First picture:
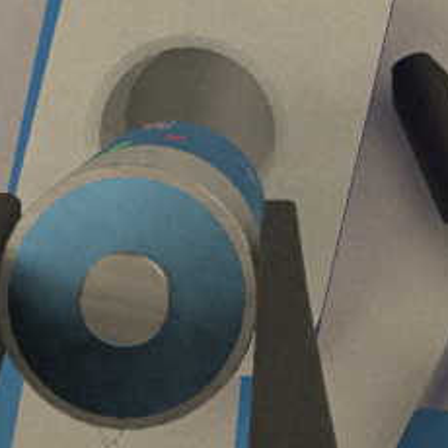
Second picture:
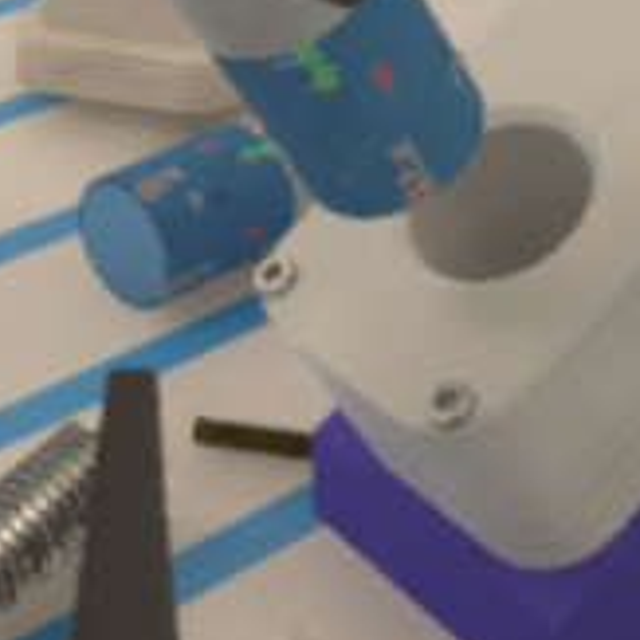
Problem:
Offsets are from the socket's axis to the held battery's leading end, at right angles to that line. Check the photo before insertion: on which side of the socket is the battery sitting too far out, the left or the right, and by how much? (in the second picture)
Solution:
The left, 7.5 mm

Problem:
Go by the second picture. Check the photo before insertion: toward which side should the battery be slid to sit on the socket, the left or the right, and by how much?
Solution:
The right, 7.5 mm

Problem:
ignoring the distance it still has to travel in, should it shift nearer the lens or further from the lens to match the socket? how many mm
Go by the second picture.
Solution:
further from the lens, 4.5 mm

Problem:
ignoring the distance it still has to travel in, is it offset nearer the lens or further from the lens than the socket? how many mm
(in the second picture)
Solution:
nearer the lens, 4.5 mm

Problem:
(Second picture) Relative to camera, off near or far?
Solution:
Near
